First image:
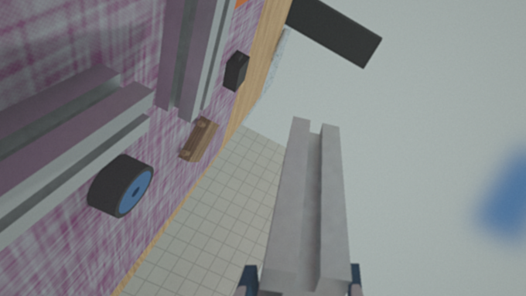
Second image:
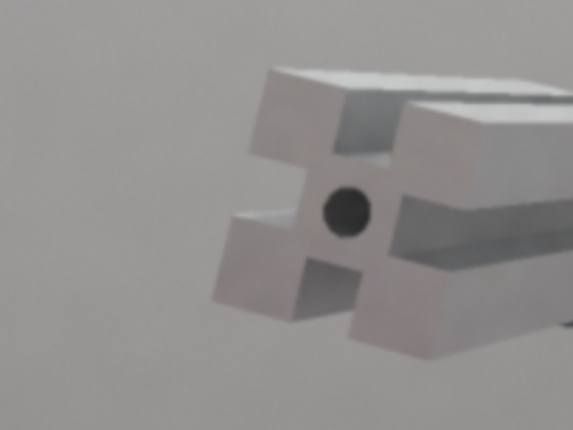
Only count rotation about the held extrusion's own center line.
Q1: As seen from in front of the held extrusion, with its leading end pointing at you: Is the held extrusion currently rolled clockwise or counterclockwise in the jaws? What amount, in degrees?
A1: Counterclockwise, 16 deg
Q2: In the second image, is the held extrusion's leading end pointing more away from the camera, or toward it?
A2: Toward
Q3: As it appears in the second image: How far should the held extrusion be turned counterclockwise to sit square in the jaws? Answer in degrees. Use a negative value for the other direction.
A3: -16
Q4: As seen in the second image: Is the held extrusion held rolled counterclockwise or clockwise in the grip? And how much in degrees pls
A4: Counterclockwise, 16 deg
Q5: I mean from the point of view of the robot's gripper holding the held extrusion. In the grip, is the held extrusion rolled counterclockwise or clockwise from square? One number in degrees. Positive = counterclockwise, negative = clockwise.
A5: -16
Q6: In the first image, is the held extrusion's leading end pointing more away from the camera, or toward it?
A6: Away
